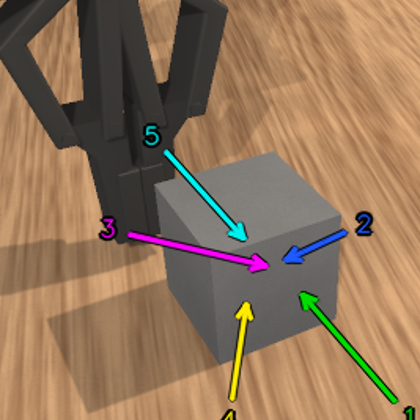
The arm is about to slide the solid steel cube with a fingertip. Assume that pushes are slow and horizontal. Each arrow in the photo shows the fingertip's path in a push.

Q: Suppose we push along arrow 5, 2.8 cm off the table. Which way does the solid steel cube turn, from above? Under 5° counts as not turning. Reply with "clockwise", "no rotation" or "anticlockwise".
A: no rotation
